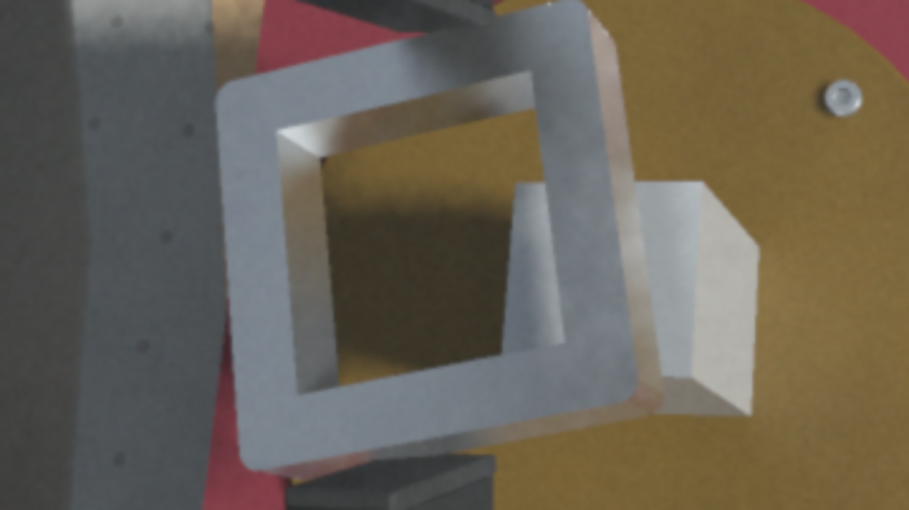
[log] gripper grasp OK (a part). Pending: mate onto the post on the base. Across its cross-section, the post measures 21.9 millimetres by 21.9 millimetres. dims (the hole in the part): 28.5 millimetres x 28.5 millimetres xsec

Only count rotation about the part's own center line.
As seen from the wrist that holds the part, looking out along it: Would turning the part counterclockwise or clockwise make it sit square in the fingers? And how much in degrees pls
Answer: Clockwise, 12°
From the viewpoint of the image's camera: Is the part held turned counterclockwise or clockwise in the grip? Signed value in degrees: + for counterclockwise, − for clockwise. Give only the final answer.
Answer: +12
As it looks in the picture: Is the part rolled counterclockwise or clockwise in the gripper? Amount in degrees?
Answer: Counterclockwise, 12°
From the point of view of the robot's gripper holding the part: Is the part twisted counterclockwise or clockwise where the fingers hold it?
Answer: Counterclockwise
